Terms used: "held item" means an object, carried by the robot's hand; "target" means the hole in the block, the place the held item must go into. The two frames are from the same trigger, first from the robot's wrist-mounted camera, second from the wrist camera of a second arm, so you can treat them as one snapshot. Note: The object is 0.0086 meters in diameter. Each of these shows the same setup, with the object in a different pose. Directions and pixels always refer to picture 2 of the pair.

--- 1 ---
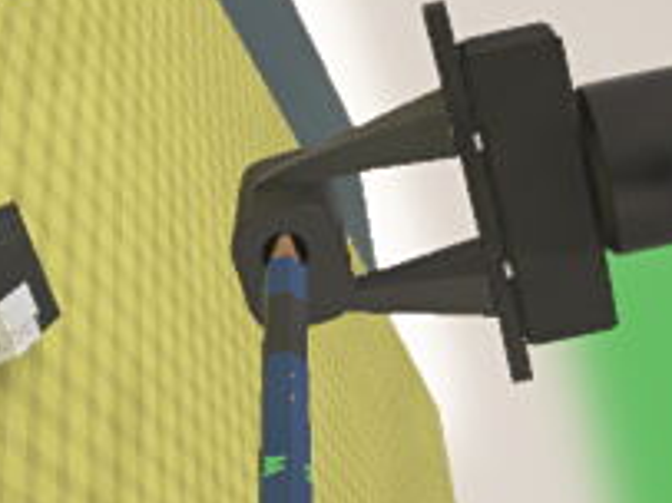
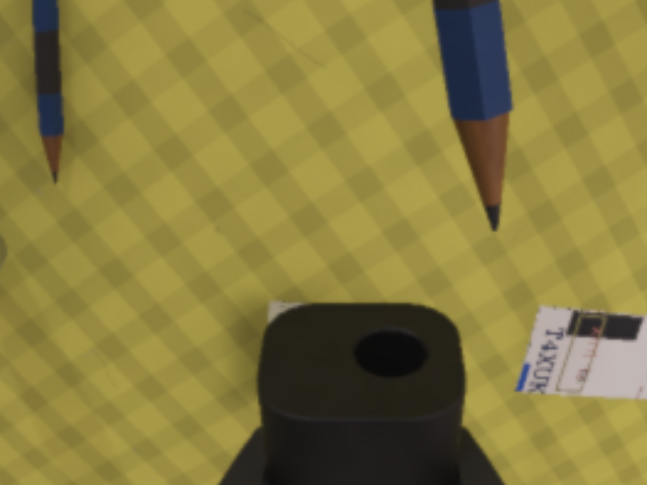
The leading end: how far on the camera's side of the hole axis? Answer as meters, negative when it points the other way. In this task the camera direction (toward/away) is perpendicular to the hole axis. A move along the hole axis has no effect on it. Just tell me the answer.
+0.0022
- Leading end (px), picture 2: [495, 229]
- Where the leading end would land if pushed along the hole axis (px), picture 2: [478, 367]

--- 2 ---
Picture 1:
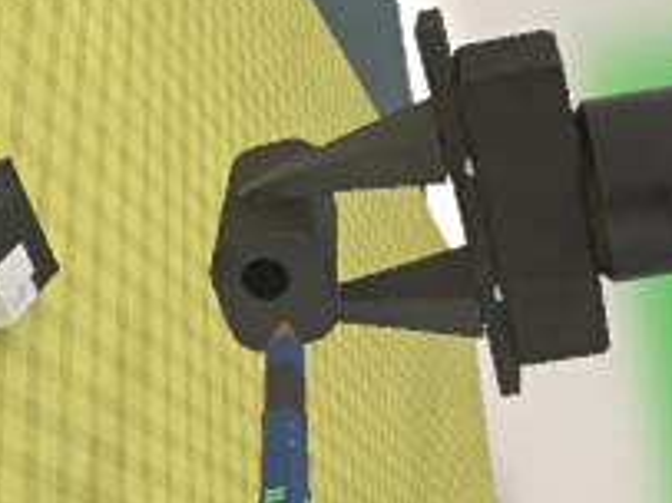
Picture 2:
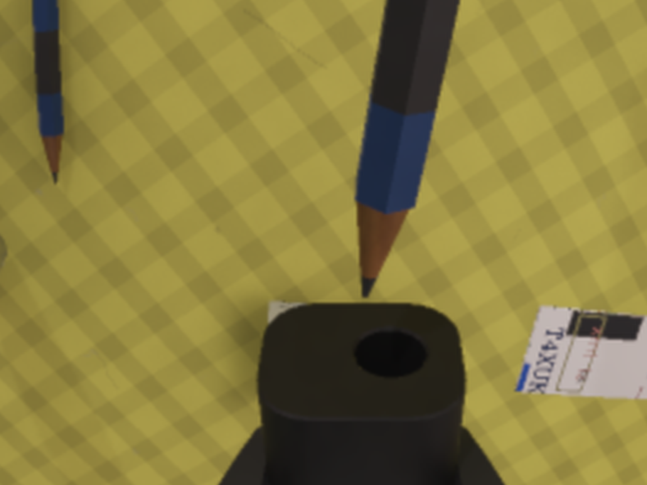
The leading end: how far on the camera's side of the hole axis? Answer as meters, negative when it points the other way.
+0.0041
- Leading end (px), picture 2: [365, 296]
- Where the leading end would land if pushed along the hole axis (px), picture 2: [364, 368]

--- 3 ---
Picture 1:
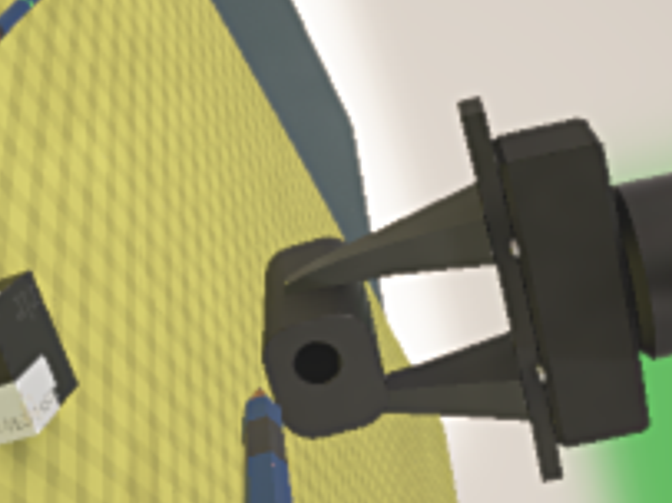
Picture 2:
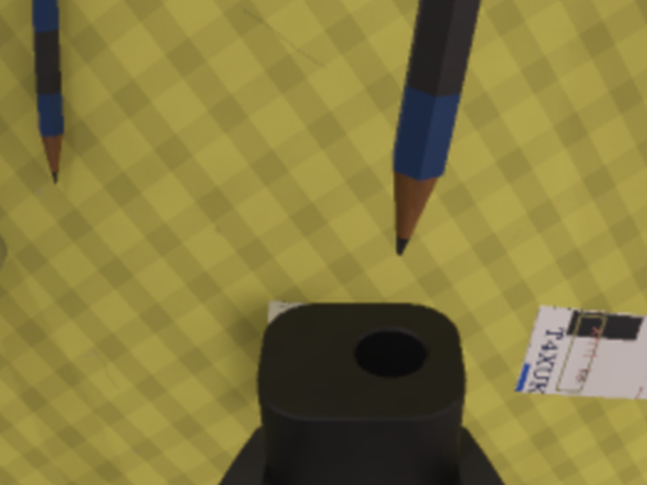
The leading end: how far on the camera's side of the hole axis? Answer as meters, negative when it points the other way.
-0.0135
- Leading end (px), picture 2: [399, 254]
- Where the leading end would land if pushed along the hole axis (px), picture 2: [398, 297]

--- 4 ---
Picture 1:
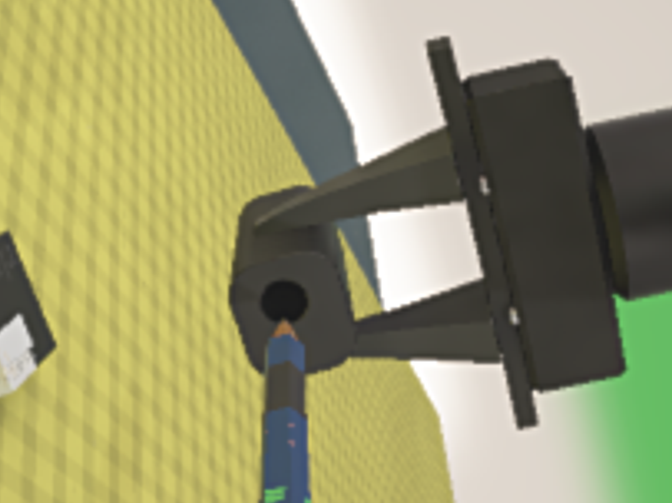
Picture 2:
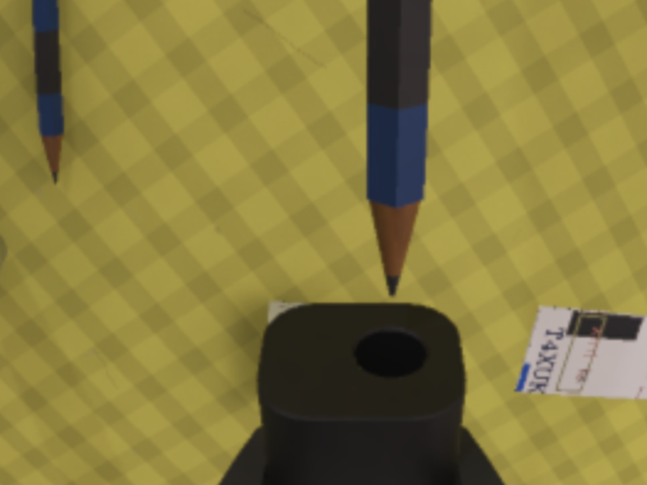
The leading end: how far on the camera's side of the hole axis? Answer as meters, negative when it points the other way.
0.0000
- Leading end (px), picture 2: [392, 295]
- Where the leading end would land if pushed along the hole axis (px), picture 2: [390, 351]
